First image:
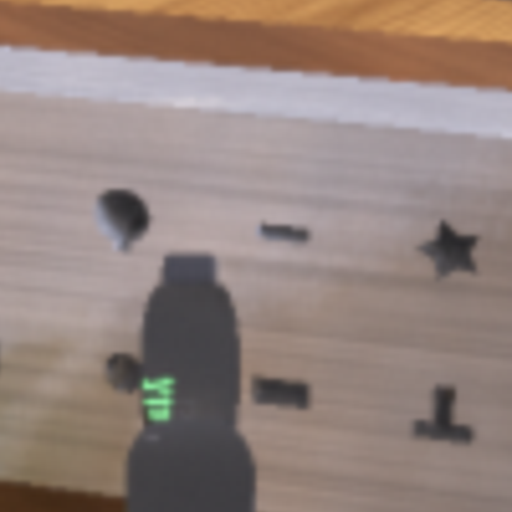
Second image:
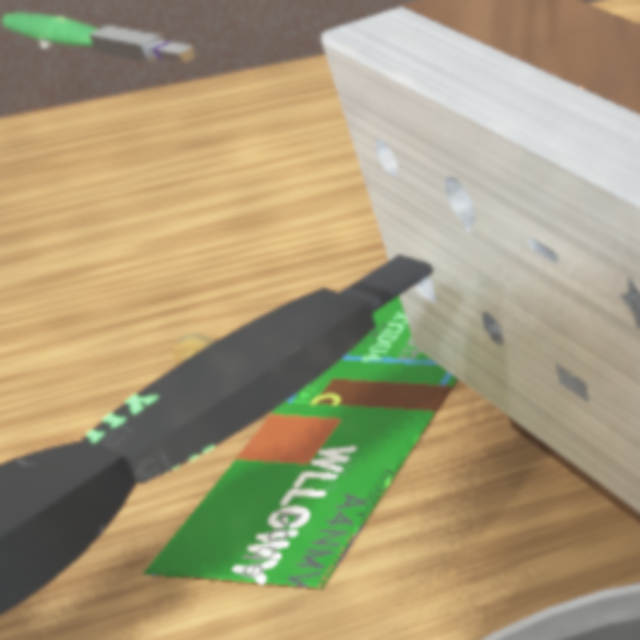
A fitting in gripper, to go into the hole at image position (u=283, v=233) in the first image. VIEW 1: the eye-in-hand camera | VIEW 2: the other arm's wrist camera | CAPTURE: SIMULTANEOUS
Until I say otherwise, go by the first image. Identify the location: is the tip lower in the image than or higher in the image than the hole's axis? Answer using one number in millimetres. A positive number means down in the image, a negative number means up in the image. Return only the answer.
-1.2
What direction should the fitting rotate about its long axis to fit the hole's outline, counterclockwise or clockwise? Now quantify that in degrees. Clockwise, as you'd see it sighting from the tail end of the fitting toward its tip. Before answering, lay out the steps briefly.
Across its tip, its midline runs from [163, 260] to [217, 260]
Matched to the hole, that would run from [163, 260] to [217, 260]
So it's rolled about 0°
Answer: 0 deg
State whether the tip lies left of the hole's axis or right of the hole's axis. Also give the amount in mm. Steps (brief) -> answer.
Tip at [190, 260], hole at [283, 233]
Gap along the axis ≈ 12.7 mm
Pushed straight in, it lands at [221, 216]
Its miss has a component of 61.8 px left
Scale that way ≈ 8.84 px/mm
Offset = 61.8 / 8.84 = 7.0 mm
Answer: 7.0 mm left
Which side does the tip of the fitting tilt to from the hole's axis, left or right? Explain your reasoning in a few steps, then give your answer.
Tip at [190, 260]
50 mm back along its center line: [190, 488]
If it were straight, that would be at [27, 483]
The difference has a component of 156.8 px right
At about 11.37 px/mm, that's 156.8 / 11.37 = 13.8 mm
Its tail end leans asin(13.8 / 50) = 16° that way, so its tip points left
Answer: Left
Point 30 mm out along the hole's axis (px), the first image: [210, 346]
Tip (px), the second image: [416, 263]
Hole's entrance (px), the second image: [543, 250]
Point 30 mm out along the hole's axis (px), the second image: [308, 360]
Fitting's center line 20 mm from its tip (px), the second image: [280, 351]
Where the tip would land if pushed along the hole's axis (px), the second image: [508, 222]
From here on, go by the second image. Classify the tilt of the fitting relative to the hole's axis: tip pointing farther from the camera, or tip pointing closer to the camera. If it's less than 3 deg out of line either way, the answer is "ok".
Farther
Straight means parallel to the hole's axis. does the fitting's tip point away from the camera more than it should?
yes
